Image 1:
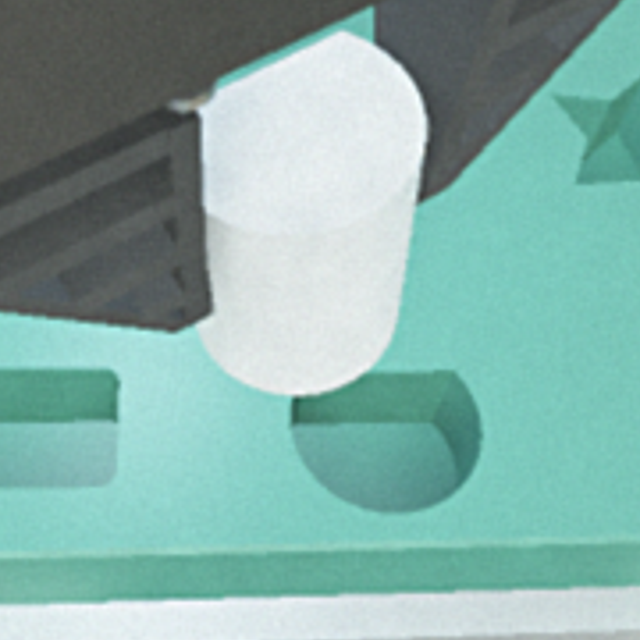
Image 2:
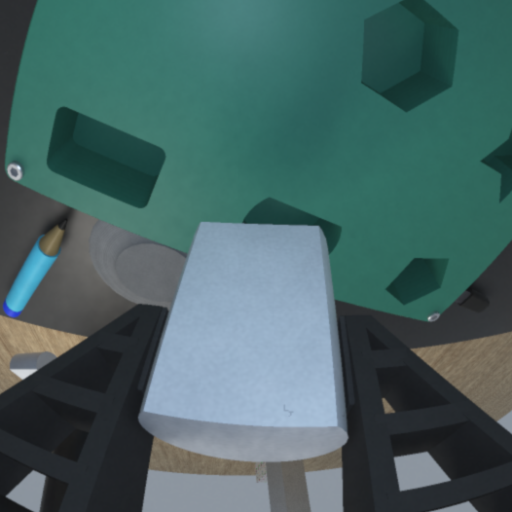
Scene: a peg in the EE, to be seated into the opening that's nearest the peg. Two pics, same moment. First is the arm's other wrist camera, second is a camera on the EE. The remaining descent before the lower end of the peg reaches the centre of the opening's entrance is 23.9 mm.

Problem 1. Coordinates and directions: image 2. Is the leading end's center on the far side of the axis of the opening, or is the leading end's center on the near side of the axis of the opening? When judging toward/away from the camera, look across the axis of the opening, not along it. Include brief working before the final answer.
Image 2: leading end at (259, 254), opening at (291, 235)
Image 1: leading end at (295, 300), opening at (386, 421)
Let g be the gap along the axis, d the offset away from image 2's camera, and s the offset to the right in image 2
s ≈ -8.8 mm
In image 2 it looks 2.6 mm out along the axis: 0.64 g + 0.77 d + 0.05 s = 2.6
In image 1 it looks 11.9 mm out along the axis: 0.48 g - 0.43 d + 0.76 s = 11.9
Solving: g = 24.2 mm, d = -16.2 mm
Answer: Near side
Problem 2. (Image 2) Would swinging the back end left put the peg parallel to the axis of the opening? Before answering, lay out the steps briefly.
Leading end at (259, 254)
30 mm back along its center line: (247, 378)
If it were straight, that would be at (272, 377)
The difference has a component of 24.4 px left
At about 6.25 px/mm, that's 24.4 / 6.25 = 3.9 mm
Its back end leans asin(3.9 / 30) = 7° that way, so its leading end points right
Answer: No
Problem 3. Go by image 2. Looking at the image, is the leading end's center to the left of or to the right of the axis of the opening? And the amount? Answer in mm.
8.8 mm left
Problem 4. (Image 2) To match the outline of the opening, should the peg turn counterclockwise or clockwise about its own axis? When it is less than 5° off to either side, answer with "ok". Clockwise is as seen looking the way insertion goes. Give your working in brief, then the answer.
Across its leading end, its midline runs from (194, 251) to (326, 256)
Matched to the opening, that would run from (197, 227) to (316, 277)
So it's rolled about 28° counterclockwise
Answer: Clockwise
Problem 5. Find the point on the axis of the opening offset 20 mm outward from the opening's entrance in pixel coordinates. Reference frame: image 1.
(408, 359)
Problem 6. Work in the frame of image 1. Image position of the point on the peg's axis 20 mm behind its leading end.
(294, 225)
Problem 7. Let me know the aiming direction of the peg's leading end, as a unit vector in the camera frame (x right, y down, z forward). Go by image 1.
[0.02, 0.50, 0.86]
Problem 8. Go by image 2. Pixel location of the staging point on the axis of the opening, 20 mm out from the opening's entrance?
(301, 283)
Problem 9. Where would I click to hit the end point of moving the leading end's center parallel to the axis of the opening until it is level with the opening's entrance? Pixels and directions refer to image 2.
(254, 196)
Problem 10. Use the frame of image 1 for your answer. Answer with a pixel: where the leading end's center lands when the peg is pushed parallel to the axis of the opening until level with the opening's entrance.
(282, 380)
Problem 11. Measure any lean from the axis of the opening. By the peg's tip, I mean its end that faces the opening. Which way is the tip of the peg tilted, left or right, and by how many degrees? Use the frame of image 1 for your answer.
Right, 5 degrees
